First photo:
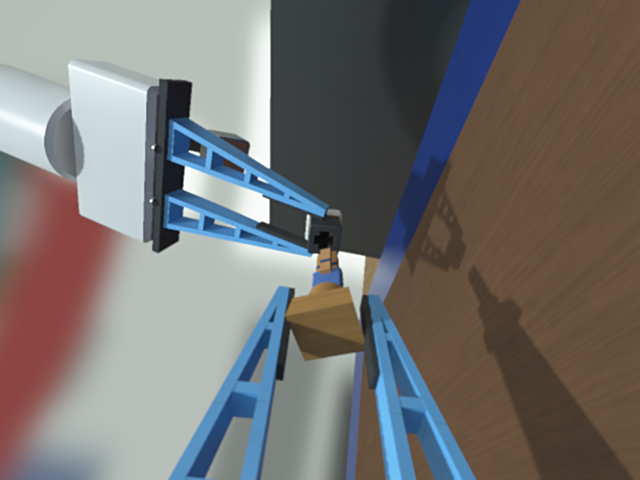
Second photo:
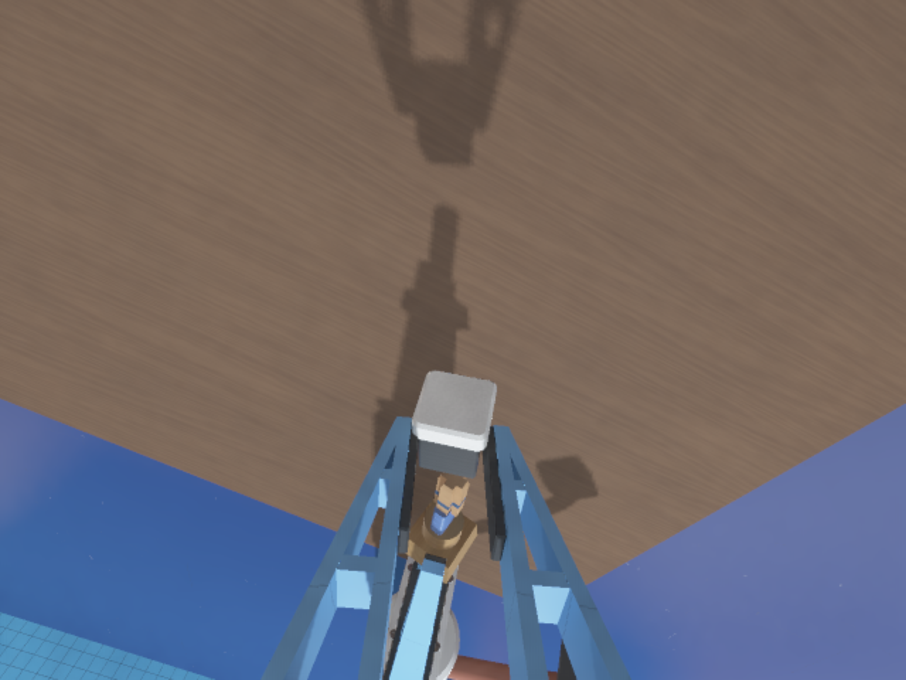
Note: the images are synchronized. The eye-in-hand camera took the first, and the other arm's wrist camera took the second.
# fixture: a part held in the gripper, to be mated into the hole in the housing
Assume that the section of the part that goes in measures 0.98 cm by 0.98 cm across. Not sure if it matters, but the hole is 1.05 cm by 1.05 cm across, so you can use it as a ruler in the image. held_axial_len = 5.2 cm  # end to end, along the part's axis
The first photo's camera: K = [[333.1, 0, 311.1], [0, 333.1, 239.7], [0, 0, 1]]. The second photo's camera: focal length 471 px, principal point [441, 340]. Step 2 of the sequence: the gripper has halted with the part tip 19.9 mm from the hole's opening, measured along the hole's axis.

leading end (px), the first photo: [327, 255]
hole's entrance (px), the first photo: [324, 240]
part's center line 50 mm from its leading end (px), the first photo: [327, 329]
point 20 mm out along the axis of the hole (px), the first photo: [325, 258]
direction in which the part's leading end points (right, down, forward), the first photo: [0.05, -0.49, 0.87]
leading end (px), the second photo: [454, 478]
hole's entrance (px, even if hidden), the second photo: [452, 448]
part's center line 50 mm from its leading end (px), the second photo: [439, 539]
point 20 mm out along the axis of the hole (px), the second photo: [449, 479]
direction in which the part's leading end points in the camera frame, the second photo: [0.11, -0.71, -0.70]
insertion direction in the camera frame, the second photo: [0.03, -0.70, -0.72]
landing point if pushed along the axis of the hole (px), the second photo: [457, 446]
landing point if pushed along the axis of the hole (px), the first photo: [326, 238]

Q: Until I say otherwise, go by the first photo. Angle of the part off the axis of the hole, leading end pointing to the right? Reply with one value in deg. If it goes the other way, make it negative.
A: +3

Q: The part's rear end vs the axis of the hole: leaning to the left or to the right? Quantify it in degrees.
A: left, 3°

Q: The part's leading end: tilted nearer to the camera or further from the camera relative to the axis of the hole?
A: nearer

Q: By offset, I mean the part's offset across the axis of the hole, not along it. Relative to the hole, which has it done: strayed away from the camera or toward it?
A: toward

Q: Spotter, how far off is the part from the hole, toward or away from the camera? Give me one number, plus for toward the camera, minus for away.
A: +1.3 mm

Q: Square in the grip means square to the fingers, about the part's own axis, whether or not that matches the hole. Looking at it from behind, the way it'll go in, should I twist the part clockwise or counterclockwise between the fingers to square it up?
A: clockwise

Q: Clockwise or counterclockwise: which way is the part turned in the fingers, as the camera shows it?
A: counterclockwise

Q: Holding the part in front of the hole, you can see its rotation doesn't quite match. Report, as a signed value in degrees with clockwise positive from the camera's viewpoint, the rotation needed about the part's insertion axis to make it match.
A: +21 degrees

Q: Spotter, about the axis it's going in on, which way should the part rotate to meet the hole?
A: Clockwise
